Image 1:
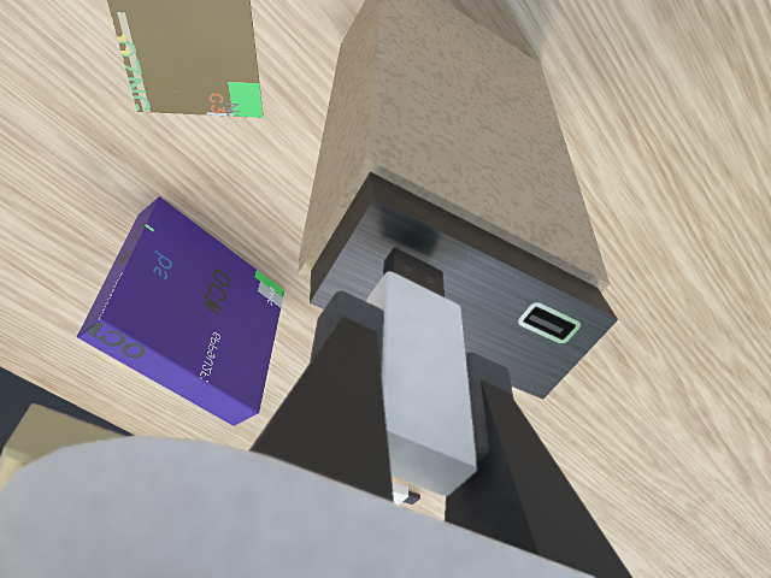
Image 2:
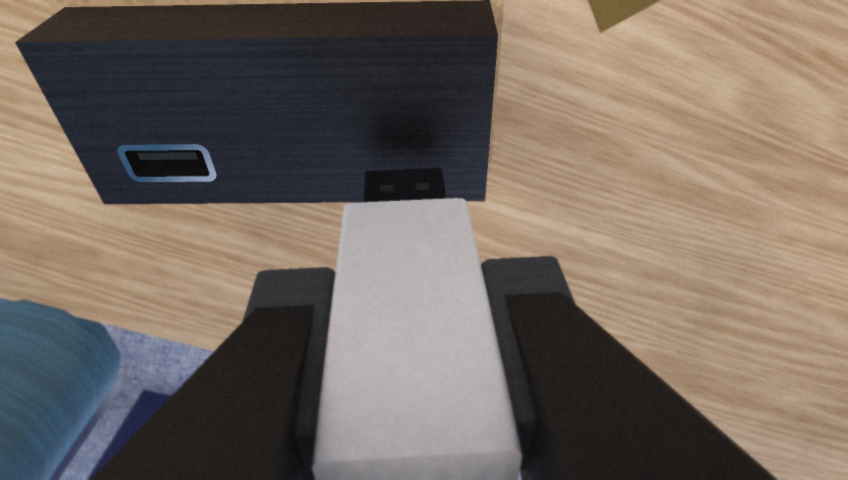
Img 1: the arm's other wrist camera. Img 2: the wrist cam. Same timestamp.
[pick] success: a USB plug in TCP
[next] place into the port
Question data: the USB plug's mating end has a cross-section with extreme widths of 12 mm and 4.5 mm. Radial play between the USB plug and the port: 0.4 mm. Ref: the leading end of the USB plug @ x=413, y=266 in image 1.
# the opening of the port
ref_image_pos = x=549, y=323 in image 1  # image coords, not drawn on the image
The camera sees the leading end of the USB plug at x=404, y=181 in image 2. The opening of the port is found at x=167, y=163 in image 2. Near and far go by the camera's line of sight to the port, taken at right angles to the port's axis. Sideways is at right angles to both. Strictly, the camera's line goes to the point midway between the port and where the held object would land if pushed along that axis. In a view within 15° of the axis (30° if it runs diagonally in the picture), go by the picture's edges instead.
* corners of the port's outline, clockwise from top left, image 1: x=535, y=305, x=577, y=325, x=563, y=340, x=521, y=321
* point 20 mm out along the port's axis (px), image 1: x=577, y=381
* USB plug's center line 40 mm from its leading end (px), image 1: x=414, y=413
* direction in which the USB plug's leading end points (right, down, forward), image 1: [0.03, -0.61, 0.79]
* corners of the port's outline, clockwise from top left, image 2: x=123, y=150, x=201, y=149, x=210, y=176, x=135, y=176
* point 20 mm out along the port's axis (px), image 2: x=115, y=247
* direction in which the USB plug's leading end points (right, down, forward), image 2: [-0.05, -0.60, 0.80]
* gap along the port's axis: 4.4 mm
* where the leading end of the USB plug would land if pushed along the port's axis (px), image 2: x=405, y=164
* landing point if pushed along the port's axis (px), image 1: x=411, y=255
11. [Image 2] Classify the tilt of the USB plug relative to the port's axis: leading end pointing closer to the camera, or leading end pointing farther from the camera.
farther
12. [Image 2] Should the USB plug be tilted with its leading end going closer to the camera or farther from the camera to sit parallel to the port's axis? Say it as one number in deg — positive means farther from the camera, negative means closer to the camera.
-7.0
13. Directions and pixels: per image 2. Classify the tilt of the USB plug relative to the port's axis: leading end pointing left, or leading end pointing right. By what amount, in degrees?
left, 0.7°
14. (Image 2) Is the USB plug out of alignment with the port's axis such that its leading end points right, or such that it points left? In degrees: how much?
left, 0.7°
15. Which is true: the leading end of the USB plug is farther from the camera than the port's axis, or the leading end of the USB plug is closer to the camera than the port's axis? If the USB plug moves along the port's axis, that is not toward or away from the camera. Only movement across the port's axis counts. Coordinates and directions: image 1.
closer
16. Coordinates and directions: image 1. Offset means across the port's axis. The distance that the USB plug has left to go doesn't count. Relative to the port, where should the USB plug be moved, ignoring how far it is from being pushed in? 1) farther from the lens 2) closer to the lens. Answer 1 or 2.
1
